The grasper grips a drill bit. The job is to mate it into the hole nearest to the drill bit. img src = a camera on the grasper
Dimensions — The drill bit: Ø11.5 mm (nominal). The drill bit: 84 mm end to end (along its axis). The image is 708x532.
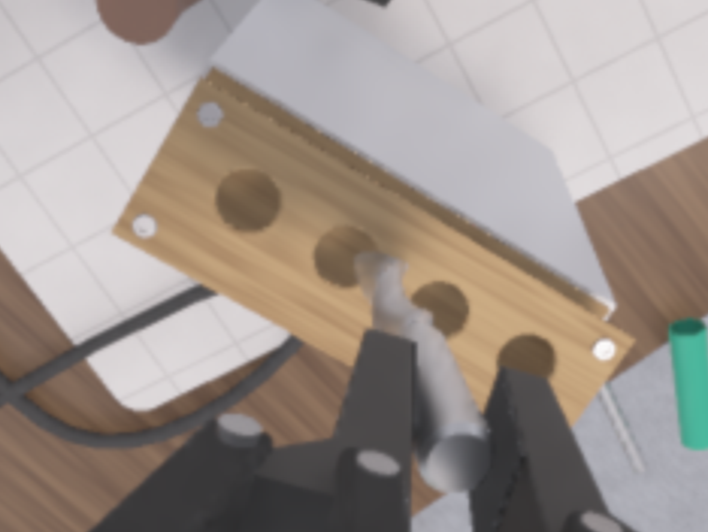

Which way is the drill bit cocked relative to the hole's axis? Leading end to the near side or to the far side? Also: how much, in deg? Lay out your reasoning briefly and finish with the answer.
Leading end at [379, 264]
50 mm back along its center line: [418, 360]
If it were straight, that would be at [392, 349]
The difference has a component of 13.9 px to the far side
At about 5.39 px/mm, that's 13.9 / 5.39 = 2.6 mm
Its rear end leans asin(2.6 / 50) = 3° that way, so its leading end points to the near side
Final answer: near side, 3 degrees

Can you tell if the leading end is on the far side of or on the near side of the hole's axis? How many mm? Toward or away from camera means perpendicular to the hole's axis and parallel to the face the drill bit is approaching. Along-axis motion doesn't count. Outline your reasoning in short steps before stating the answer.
Leading end at [379, 264], hole at [345, 257]
Gap along the axis ≈ 0.7 mm
Pushed straight in, it lands at [379, 263]
Its miss has a component of 8.8 px to the far side
Scale that way ≈ 4.36 px/mm
Offset = 8.8 / 4.36 = 2.0 mm
Final answer: far side, 2.0 mm

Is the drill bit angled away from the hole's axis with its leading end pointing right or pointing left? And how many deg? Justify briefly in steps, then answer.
Leading end at [379, 264]
50 mm back along its center line: [418, 360]
If it were straight, that would be at [392, 349]
The difference has a component of 25.2 px right
At about 5.81 px/mm, that's 25.2 / 5.81 = 4.3 mm
Its rear end leans asin(4.3 / 50) = 5° that way, so its leading end points left
Final answer: left, 5 degrees
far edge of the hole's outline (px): [348, 287]
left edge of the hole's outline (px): [313, 260]
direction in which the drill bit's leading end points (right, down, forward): [-0.17, -0.32, 0.93]
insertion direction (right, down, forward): [-0.08, -0.28, 0.96]
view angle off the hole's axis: 17 degrees
